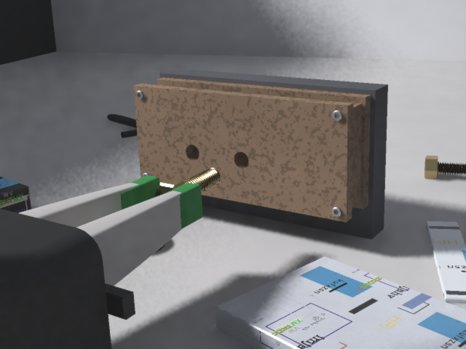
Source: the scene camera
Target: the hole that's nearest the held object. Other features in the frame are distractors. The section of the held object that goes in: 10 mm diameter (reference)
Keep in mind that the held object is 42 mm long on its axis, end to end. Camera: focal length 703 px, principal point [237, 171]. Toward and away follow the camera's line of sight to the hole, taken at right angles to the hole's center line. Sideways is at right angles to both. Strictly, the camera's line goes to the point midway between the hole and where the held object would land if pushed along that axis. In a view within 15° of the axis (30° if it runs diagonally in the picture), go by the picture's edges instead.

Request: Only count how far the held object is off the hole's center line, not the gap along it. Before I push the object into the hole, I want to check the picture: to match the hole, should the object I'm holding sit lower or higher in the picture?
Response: higher
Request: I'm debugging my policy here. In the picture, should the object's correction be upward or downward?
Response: Upward
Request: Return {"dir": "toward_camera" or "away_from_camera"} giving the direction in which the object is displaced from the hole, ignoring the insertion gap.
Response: {"dir": "toward_camera"}
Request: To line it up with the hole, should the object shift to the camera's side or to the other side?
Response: the other side
